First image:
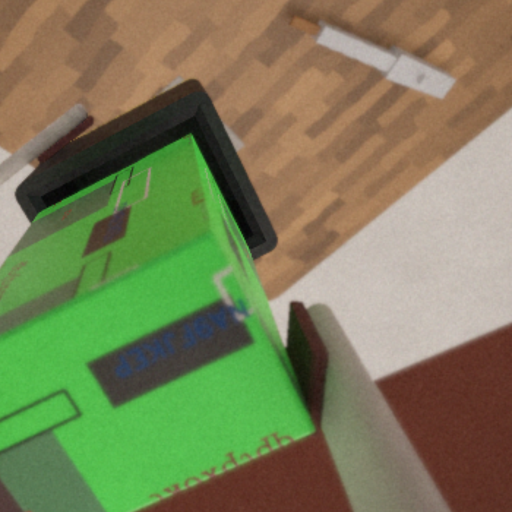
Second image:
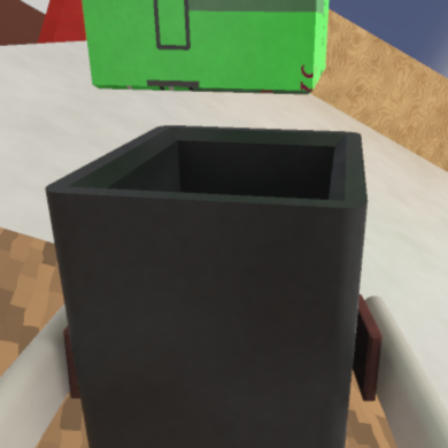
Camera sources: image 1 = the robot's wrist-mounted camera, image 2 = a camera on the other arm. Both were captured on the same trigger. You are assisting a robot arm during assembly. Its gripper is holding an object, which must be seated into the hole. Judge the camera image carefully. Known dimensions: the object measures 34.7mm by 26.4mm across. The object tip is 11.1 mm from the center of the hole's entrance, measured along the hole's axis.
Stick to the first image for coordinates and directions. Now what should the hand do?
It's lined up and straight, so slide it straight in.

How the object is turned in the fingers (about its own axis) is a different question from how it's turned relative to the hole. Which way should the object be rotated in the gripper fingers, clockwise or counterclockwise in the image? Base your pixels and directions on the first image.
Clockwise

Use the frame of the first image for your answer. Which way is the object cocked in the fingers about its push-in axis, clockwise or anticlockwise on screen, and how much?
anticlockwise, 29°
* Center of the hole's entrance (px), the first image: [148, 218]
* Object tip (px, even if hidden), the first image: [144, 229]
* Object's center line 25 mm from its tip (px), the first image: [140, 268]
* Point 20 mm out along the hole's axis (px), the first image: [145, 244]
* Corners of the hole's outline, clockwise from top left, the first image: [39, 198], [194, 116], [255, 237], [106, 310]
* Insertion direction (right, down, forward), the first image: [-0.02, -0.34, 0.94]
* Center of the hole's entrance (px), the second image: [235, 154]
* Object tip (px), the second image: [229, 78]
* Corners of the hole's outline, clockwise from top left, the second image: [89, 183], [176, 129], [335, 135], [328, 195]
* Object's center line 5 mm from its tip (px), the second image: [228, 41]
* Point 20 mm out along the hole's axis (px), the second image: [233, 11]
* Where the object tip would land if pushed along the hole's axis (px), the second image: [230, 154]
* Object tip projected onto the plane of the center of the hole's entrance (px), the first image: [146, 215]
